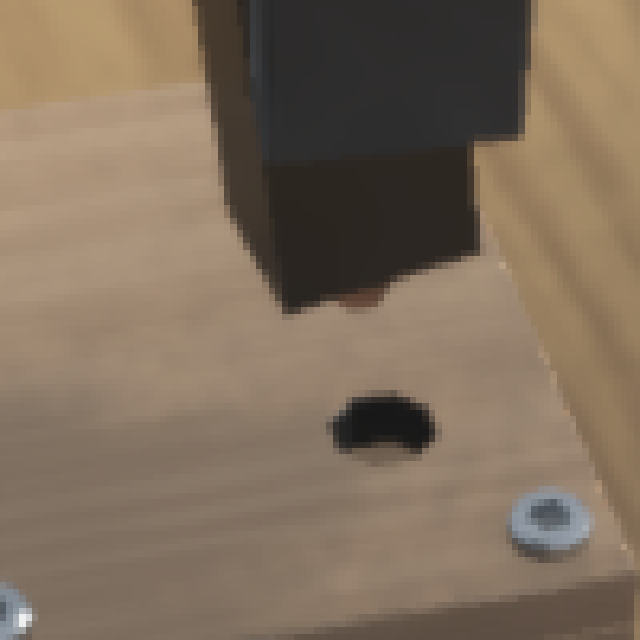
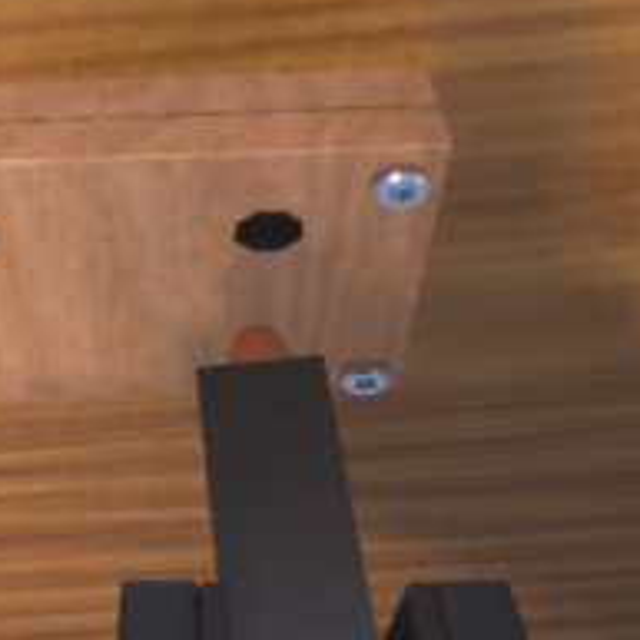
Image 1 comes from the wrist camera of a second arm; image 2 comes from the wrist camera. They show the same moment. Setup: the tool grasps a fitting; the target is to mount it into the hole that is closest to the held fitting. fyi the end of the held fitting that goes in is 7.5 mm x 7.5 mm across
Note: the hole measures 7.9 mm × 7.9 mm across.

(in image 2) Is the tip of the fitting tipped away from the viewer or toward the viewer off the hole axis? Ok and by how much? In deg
Toward, 5 degrees
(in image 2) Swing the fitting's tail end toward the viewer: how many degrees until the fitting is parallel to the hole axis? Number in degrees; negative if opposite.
5
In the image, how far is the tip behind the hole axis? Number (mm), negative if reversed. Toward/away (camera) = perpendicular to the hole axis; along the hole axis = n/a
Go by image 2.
0.7
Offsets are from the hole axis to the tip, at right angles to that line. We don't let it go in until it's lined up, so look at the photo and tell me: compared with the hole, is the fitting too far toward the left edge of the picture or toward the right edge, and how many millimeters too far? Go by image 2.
Toward the left edge, 3.1 mm
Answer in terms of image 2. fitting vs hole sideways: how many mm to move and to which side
3.1 mm, right
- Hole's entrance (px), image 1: [383, 428]
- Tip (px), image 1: [360, 292]
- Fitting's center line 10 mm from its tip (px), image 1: [347, 191]
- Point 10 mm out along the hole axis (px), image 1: [383, 330]
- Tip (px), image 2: [256, 332]
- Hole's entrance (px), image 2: [268, 231]
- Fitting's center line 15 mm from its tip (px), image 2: [279, 487]
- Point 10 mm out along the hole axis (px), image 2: [282, 313]
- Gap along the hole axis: 11.5 mm
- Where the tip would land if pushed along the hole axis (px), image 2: [243, 238]
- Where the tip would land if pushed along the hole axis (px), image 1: [360, 406]
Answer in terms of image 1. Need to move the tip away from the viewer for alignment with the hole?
No
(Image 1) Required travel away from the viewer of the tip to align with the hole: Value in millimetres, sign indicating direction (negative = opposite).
-2.7
